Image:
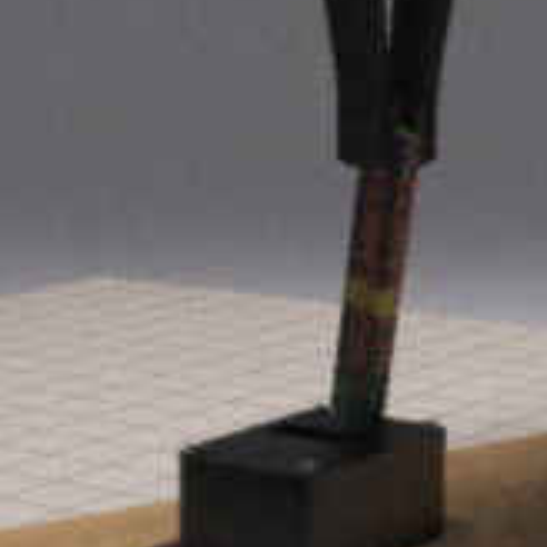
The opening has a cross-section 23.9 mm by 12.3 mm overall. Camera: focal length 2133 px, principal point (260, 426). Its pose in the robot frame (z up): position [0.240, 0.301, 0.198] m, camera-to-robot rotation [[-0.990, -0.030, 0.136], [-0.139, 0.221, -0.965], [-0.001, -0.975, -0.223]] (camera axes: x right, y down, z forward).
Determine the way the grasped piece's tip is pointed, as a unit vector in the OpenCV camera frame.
[-0.11, 0.94, 0.32]
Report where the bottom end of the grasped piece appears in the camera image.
(356, 416)
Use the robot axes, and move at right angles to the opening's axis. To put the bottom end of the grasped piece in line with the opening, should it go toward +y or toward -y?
+y
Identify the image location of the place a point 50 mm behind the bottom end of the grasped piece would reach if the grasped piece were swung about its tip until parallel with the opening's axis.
(357, 240)
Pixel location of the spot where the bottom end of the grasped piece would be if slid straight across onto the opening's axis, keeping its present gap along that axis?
(310, 427)
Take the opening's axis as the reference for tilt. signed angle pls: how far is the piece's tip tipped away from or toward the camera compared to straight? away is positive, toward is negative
+5.5°
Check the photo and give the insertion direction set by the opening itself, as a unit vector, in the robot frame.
[0.00, 0.00, -1.00]
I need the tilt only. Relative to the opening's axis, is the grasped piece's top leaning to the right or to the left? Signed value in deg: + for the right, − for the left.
6.4
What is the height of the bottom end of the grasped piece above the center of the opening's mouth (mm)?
1 mm
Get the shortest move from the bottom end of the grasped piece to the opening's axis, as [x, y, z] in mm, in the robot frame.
[11.0, 16.3, 0.0]
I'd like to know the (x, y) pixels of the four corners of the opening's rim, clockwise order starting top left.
(262, 431), (287, 423), (359, 434), (334, 442)
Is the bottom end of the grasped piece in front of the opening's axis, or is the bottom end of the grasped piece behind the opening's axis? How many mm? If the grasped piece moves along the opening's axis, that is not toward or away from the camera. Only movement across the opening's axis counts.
Hard to tell from this view: probably between 12 mm behind and 29 mm behind. A closer look or another angle would help.
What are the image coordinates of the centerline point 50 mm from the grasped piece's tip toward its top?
(378, 244)
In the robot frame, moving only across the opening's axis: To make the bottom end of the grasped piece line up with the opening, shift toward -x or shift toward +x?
+x
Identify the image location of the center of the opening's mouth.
(310, 432)
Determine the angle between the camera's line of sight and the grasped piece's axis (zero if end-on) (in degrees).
72.1 degrees
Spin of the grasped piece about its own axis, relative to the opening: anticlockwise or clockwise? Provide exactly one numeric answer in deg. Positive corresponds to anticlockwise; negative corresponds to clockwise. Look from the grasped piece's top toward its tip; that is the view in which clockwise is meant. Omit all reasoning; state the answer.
-19.9
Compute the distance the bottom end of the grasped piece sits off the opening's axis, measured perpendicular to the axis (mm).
20 mm
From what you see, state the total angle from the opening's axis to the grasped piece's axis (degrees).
8.4 degrees
